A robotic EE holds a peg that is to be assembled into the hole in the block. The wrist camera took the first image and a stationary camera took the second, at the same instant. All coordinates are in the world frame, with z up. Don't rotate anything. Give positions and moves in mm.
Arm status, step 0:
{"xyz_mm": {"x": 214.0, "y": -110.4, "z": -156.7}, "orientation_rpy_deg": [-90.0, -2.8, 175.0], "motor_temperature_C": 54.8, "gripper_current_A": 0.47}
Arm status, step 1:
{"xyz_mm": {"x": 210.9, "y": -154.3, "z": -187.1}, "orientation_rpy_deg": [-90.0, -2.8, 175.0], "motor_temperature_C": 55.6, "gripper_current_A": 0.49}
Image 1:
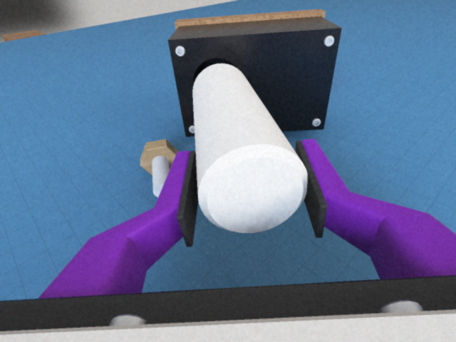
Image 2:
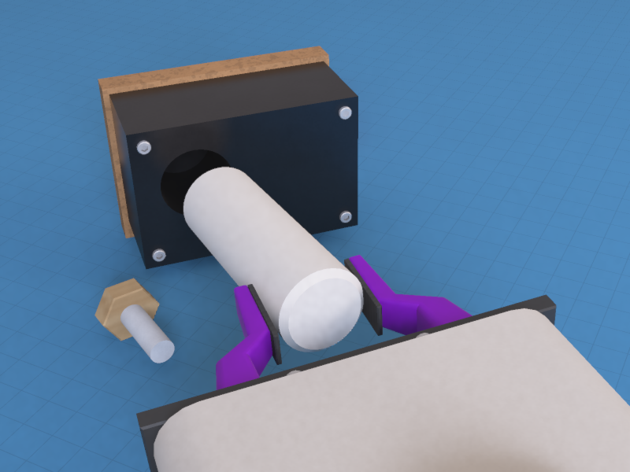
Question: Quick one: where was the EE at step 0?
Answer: {"x": 214.0, "y": -110.4, "z": -156.7}
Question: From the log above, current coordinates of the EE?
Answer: {"x": 210.9, "y": -154.3, "z": -187.1}
